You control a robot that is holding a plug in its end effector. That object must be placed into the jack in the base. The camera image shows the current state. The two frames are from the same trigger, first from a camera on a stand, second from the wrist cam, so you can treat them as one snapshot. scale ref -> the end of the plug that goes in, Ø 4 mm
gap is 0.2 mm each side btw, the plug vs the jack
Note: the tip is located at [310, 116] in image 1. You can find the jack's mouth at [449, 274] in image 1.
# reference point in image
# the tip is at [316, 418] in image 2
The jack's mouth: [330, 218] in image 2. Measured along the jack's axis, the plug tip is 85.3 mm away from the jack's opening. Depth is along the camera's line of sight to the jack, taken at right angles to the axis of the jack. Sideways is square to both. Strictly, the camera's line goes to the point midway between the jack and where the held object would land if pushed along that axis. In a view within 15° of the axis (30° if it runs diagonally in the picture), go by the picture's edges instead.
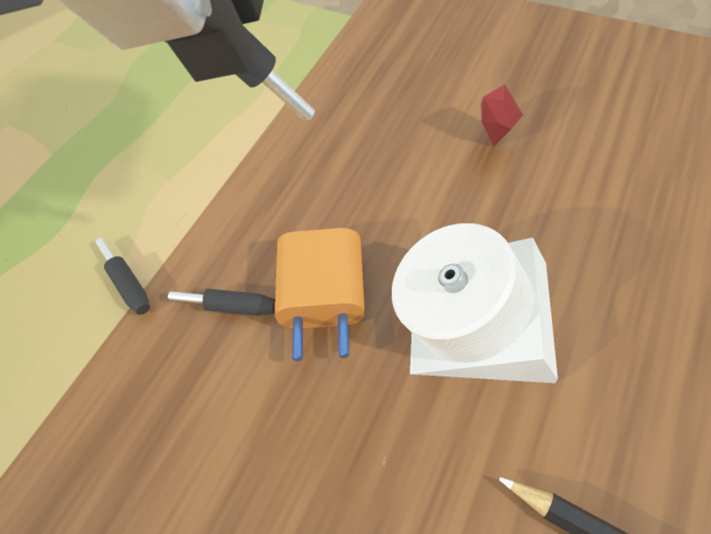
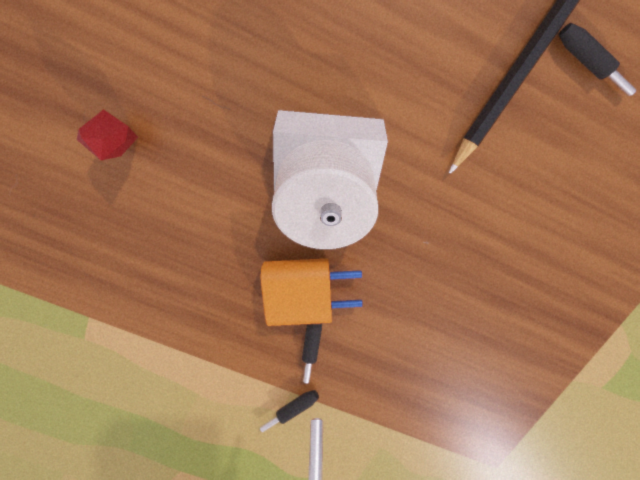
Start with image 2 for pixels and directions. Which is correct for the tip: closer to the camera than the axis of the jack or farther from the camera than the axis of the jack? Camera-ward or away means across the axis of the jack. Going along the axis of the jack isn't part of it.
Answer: farther

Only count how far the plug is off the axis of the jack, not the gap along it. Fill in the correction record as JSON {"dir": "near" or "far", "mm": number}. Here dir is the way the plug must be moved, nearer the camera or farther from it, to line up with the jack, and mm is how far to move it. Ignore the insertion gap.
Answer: {"dir": "near", "mm": 5.4}

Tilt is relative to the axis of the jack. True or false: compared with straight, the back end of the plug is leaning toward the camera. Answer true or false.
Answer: false

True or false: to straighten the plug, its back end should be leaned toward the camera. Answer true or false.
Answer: true

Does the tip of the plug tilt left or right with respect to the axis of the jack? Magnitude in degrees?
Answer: 0°

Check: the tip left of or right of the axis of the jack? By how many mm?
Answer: left, 3.4 mm

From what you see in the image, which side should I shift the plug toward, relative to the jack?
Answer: The right
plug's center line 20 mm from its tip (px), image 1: [256, 65]
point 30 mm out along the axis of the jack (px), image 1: [415, 230]
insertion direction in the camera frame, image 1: [0.50, 0.49, 0.71]
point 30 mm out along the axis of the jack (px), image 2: [330, 268]
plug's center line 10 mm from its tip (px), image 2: [315, 456]
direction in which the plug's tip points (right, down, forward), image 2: [0.02, -0.81, 0.59]
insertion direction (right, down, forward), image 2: [0.03, -0.71, 0.70]
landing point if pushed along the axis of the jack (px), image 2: [323, 227]
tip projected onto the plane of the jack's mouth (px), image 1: [435, 270]

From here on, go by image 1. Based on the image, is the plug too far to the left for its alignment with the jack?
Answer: Yes

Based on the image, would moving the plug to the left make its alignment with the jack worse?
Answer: Yes
